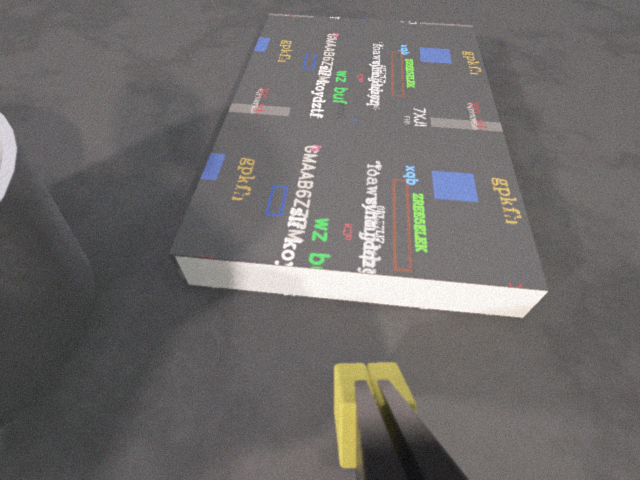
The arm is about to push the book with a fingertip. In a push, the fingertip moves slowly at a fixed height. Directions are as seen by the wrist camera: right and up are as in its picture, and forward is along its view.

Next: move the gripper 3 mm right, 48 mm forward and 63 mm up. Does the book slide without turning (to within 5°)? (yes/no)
yes

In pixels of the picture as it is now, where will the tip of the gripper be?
(360, 205)

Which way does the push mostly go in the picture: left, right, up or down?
up

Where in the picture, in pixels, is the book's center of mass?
(361, 125)

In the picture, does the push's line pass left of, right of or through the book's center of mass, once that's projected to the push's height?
Through it

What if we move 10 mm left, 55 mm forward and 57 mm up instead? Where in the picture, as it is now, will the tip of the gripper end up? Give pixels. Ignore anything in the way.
(329, 221)
